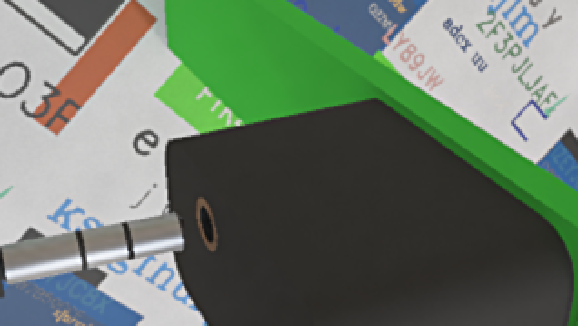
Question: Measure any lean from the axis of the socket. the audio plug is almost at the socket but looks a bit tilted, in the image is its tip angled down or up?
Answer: its tip is angled down.

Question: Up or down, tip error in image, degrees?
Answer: Down 3°

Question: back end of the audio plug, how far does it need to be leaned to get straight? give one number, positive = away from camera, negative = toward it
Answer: -5°

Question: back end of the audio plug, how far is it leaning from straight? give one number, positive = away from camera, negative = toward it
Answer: +5°
